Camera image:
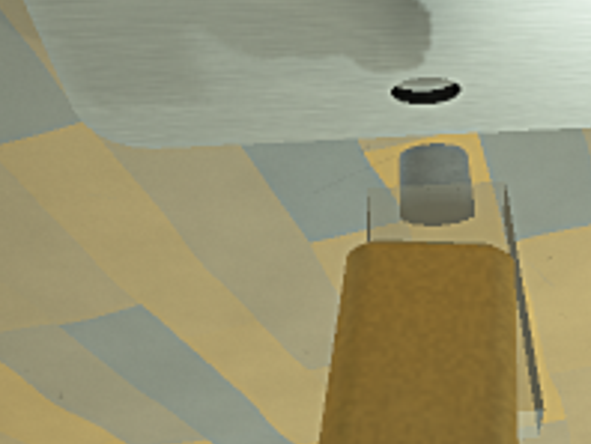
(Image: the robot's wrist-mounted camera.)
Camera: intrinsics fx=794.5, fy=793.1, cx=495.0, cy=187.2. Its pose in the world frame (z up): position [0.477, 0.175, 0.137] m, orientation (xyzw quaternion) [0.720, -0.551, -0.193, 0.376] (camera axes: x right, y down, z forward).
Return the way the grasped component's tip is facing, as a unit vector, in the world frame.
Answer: [-0.03, -0.03, -1.00]

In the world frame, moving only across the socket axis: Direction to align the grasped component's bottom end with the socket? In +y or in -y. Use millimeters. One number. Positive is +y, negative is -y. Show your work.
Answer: Move right ≈ 0.1 mm, along [0.34, -0.94, 0.00]
Move away from the camera ≈ 0.0 mm, along [-0.94, -0.34, 0.00]
y: 0.1 × -0.94 + 0.0 × -0.34 = -0.1 mm
=> -0.1

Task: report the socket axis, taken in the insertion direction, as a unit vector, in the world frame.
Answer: [0.00, 0.00, -1.00]

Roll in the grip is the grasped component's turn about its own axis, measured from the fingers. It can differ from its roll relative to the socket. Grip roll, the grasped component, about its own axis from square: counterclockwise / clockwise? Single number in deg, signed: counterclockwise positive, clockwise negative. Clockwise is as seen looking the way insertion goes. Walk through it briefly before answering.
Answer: Across its tip, its midline runs from (400, 156) to (465, 153)
Square in the fingers, that would run from (400, 156) to (465, 153)
So it's rolled about 0°
=> 0

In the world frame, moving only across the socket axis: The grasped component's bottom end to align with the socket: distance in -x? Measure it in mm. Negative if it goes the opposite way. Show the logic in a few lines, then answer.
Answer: Move right ≈ 0.1 mm, along [0.34, -0.94, 0.00]
Move away from the camera ≈ 0.0 mm, along [-0.94, -0.34, 0.00]
x: 0.1 × 0.34 + 0.0 × -0.94 = 0.0 mm
=> 0.0

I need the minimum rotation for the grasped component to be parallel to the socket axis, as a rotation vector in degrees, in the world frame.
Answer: [2, -2, 0]

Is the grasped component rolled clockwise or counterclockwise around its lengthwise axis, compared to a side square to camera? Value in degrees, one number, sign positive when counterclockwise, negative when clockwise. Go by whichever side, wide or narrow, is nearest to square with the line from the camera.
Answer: -3

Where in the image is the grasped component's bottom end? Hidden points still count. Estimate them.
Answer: (433, 154)

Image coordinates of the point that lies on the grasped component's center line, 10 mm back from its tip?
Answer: (436, 196)

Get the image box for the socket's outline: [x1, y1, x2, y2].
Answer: [393, 79, 458, 103]

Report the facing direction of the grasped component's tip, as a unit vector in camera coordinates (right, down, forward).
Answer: [-0.11, -0.73, 0.68]

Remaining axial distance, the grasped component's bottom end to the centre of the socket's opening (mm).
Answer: 16.5 mm

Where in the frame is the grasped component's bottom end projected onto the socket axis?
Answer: (433, 154)

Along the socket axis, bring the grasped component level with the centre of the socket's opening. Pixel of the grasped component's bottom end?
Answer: (425, 91)
